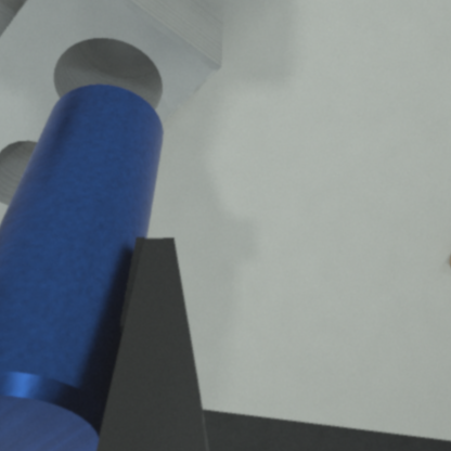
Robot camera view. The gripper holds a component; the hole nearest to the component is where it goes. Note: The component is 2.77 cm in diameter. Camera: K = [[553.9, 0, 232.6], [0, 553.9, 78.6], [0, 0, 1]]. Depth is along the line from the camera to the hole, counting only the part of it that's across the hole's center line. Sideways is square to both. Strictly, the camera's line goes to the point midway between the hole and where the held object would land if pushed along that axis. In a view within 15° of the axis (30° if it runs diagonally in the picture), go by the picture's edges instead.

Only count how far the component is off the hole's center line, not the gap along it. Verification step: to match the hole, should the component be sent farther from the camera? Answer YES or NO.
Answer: YES

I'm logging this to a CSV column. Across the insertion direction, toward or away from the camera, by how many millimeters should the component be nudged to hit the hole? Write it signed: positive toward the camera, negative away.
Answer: -3

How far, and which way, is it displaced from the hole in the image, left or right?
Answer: 3 mm right
